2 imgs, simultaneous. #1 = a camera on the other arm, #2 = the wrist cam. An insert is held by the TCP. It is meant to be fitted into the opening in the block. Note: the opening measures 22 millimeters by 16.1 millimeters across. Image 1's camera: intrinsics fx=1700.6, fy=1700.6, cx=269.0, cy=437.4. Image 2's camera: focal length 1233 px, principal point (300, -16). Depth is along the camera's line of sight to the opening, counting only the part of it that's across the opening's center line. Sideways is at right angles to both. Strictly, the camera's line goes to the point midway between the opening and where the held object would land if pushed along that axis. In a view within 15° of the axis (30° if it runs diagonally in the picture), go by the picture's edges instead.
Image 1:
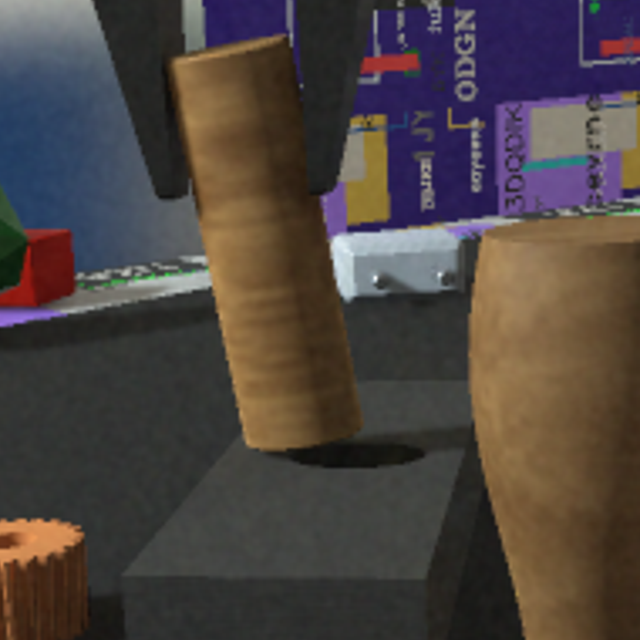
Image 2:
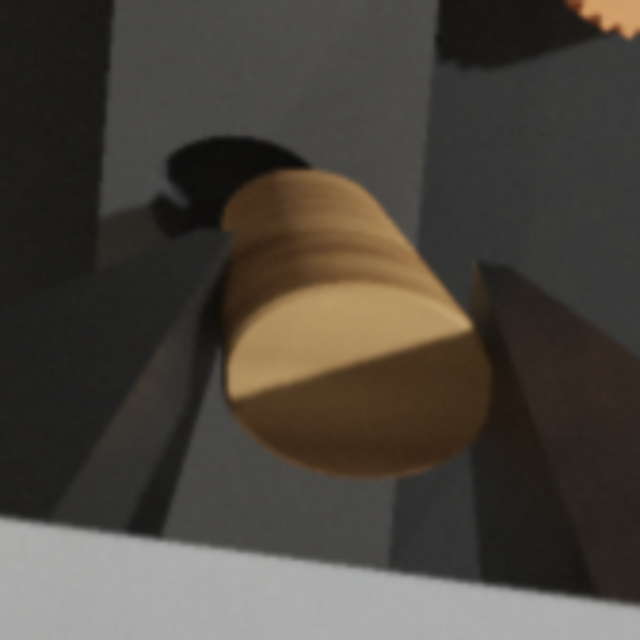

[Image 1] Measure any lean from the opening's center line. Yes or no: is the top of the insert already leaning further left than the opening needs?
yes

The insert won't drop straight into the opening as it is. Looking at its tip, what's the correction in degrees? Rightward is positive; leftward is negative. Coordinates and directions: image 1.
-8°

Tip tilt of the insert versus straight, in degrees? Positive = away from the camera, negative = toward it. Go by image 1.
+5°

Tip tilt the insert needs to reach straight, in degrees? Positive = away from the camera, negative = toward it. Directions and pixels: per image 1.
-5°

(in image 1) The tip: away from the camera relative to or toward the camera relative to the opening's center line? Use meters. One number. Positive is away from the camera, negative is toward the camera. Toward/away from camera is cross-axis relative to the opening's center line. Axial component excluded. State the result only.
0.0028

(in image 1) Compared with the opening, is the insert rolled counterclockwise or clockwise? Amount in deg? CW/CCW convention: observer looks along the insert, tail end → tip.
clockwise, 1°
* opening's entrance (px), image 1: (356, 455)
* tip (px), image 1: (305, 435)
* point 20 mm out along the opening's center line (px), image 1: (351, 330)
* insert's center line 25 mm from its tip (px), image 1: (274, 284)
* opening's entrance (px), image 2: (237, 201)
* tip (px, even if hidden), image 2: (304, 226)
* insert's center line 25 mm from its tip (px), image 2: (320, 270)
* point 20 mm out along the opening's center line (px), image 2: (214, 248)
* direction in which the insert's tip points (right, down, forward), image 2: [-0.06, 0.02, 1.00]
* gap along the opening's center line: 0.0028 m
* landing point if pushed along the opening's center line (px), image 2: (306, 219)
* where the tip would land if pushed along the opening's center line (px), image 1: (305, 452)

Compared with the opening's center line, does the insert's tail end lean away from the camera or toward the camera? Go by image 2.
toward

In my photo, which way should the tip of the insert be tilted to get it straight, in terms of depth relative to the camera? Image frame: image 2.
Toward the camera
